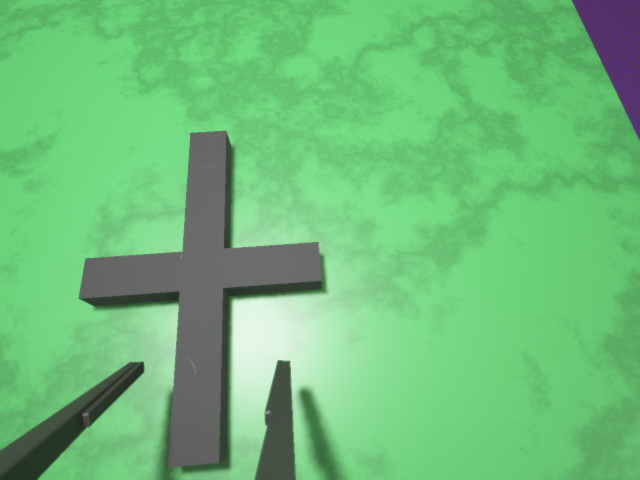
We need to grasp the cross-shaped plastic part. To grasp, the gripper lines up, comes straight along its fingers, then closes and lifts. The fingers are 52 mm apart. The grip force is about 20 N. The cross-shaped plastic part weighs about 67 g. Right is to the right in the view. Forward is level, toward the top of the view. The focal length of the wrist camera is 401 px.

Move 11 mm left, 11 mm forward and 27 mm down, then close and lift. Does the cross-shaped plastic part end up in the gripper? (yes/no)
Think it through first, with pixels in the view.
Open fingertips: [147, 349] and [260, 348]
Their height above the table: 7 mm
Way in: clear.
The fingers overlap it by 10 mm from their tips.
Width at the pads: 20 mm
Once gripped, the pads press on it head-on.
Weight: about 67 g
Center of mass: [205, 274]
The pads can hold that.
Answer: yes

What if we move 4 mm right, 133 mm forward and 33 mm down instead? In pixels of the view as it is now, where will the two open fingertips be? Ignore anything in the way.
[212, 142] and [298, 141]

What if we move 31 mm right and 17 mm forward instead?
[227, 322] and [354, 321]
